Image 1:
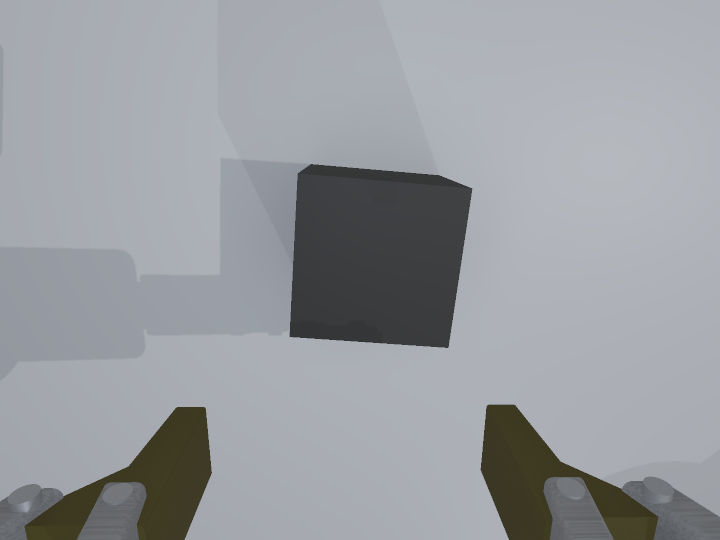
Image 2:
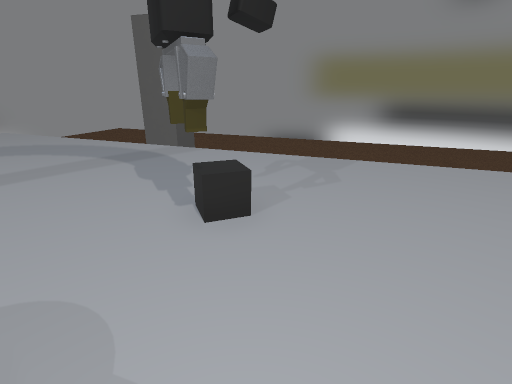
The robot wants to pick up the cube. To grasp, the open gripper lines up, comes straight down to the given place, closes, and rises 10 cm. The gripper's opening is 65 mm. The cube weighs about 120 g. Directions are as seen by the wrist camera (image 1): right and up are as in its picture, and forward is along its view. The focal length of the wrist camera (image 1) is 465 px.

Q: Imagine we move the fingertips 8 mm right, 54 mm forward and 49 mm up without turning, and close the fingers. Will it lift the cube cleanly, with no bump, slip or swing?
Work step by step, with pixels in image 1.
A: Open fingertips: (281, 245) and (465, 245)
Their height above the table: 29 mm
Way in: clear.
The fingers overlap it by 23 mm from their tips.
Width at the pads: 52 mm
Once gripped, the pads press on it about 5° from head-on.
Weight: about 120 g
Center of mass: (372, 246), 2 mm horizontally from the middle of where it's gripped
The pads can hold that.
Answer: Yes.

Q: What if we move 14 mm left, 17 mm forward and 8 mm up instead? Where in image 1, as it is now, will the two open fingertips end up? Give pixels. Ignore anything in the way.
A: (176, 390) and (415, 388)

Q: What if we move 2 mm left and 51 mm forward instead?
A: (252, 386) and (440, 385)
